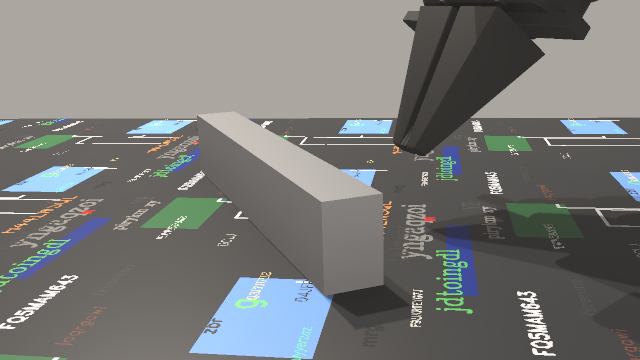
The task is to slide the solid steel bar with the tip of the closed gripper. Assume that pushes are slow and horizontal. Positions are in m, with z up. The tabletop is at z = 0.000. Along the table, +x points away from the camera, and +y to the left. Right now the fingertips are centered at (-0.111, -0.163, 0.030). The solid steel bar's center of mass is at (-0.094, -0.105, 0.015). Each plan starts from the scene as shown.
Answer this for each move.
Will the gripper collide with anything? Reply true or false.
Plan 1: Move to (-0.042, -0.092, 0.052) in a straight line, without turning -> false
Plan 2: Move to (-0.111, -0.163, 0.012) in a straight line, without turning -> false
